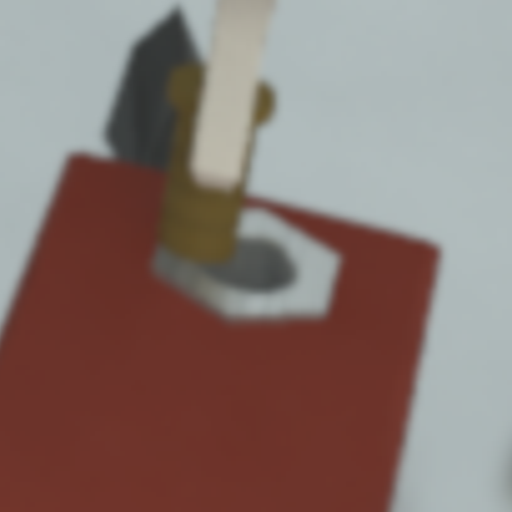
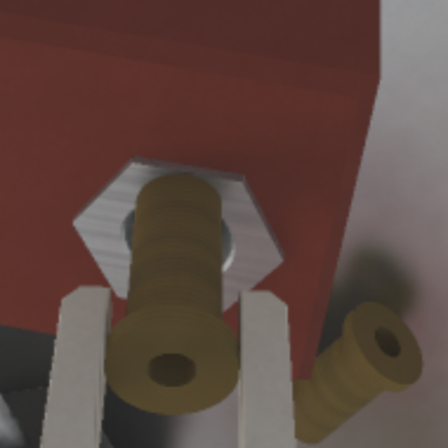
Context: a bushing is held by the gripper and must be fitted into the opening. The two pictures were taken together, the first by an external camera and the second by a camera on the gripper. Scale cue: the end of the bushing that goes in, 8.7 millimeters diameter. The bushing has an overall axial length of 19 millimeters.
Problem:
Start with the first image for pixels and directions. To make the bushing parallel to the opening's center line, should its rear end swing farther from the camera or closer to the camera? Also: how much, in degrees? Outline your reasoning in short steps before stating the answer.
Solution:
If it were straight, the bushing would be seen about 57° from end-on
It's seen about 63° from end-on
Its rear end leans 63 - 57 = 6° farther from the camera, so its leading end points closer to the camera
So: Closer, 6°

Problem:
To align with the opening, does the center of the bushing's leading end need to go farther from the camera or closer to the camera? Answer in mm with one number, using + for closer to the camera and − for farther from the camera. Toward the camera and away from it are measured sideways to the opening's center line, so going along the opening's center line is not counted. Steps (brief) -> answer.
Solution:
The first image: leading end at x=196, y=244, opening at x=245, y=261
The second image: leading end at x=178, y=206, opening at x=177, y=241
Let g be the gap along the axis, d the offset away from the first image's camera, and s the offset to the right in the first image
s ≈ -5.6 mm
In the first image it looks 0.6 mm out along the axis: 0.84 g + 0.55 d = 0.6
In the second image it looks -0.6 mm across the axis (right is positive): 0.99 d + 0.11 s = -0.6
Solving: g = 0.7 mm, d = 0.0 mm
So: 0.0

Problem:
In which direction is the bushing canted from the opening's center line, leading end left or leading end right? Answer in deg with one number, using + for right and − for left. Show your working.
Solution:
Leading end at x=196, y=244
10 mm back along its center line: x=210, y=164
If it were straight, that would be at x=208, y=169
The difference has a component of 0.9 px right
At about 9.26 px/mm, that's 0.9 / 9.26 = 0.1 mm
Its rear end leans asin(0.1 / 10) = 1° that way, so its leading end points left
So: -1

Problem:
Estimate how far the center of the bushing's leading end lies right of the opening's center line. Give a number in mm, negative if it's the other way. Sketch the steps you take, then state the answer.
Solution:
Leading end at x=196, y=244, opening at x=245, y=261
Gap along the axis ≈ 0.7 mm
Pushed straight in, it lands at x=195, y=249
Its miss has a component of 51.7 px left
Scale that way ≈ 9.22 px/mm
Offset = 51.7 / 9.22 = 5.6 mm
So: -5.6

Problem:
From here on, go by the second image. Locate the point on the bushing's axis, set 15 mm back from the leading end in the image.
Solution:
x=173, y=328

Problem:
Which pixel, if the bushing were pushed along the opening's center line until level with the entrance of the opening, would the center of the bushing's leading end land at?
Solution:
x=179, y=201

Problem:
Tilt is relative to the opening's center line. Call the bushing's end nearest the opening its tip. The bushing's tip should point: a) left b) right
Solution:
b
